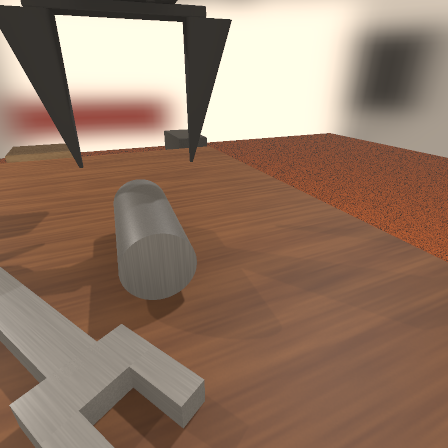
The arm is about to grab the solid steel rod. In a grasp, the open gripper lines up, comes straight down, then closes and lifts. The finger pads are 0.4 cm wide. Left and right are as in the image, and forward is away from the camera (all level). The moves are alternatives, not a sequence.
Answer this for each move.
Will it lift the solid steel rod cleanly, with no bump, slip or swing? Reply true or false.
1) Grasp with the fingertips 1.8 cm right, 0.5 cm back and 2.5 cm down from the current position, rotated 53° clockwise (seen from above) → false
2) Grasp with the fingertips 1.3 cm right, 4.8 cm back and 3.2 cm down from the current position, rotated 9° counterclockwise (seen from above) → true
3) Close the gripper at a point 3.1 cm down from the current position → false
